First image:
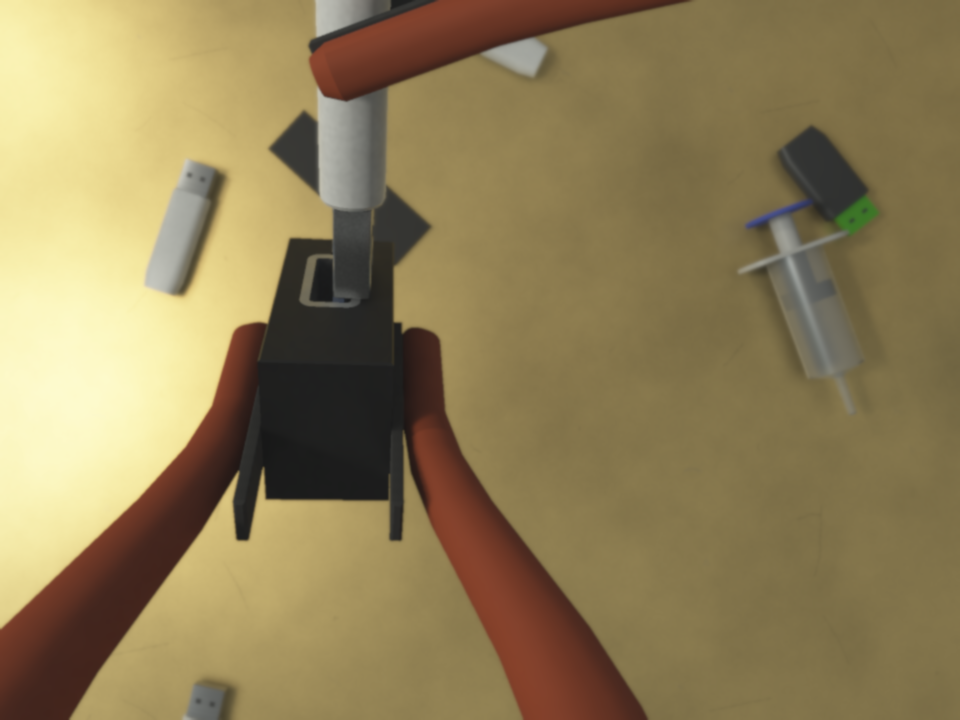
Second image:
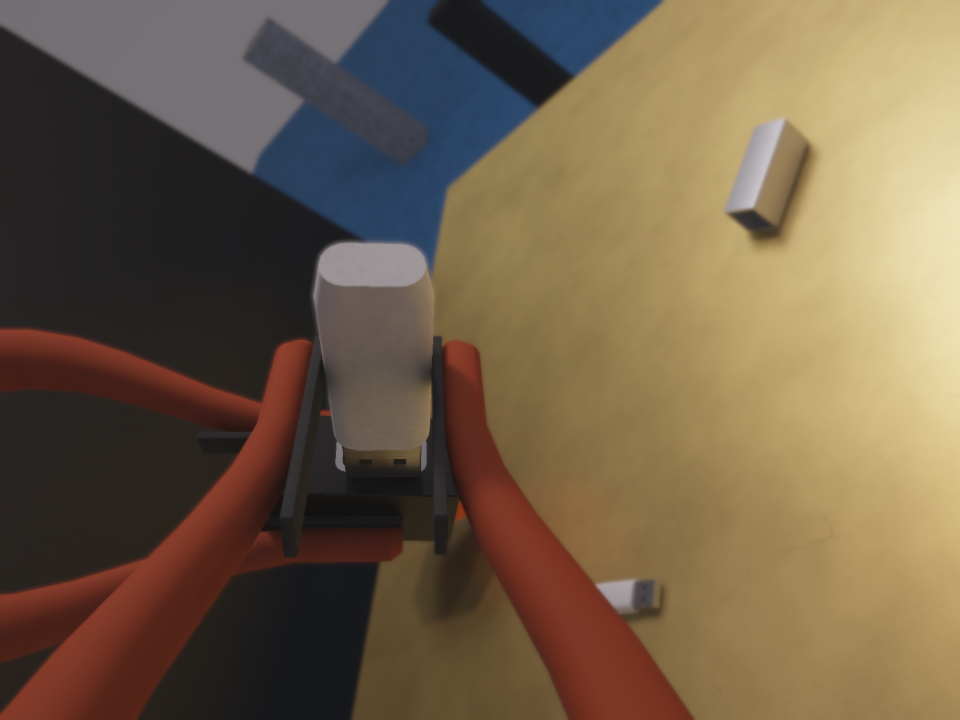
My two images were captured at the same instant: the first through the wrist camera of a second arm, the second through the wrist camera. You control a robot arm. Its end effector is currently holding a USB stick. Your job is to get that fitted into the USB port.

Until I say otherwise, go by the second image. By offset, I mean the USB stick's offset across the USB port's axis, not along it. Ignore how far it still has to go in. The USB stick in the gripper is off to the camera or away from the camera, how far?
To the camera, 2.6 mm.
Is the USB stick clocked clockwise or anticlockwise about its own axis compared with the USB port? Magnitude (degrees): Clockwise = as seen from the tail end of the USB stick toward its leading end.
0°
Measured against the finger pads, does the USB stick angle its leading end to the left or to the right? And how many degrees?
left, 1°
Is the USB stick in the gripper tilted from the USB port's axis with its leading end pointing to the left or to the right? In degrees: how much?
right, 3°
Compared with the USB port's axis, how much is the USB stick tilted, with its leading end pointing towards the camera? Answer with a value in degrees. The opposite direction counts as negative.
0
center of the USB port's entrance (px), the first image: (332, 279)
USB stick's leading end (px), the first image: (353, 275)
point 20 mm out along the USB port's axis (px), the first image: (332, 123)
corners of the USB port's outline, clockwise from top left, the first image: (316, 258), (354, 259), (350, 303), (308, 302)
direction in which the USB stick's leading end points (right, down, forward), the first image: [-0.09, 0.83, 0.56]
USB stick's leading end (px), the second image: (383, 465)
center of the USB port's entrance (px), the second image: (381, 452)
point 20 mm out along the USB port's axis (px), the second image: (384, 389)
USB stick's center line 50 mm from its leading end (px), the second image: (372, 269)
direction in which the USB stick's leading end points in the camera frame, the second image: [-0.08, 0.55, 0.83]
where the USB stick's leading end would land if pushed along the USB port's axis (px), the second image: (383, 466)
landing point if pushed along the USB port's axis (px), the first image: (353, 279)
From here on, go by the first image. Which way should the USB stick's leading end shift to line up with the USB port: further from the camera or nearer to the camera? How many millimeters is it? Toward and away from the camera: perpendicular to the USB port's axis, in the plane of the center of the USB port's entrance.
nearer, 0.3 mm
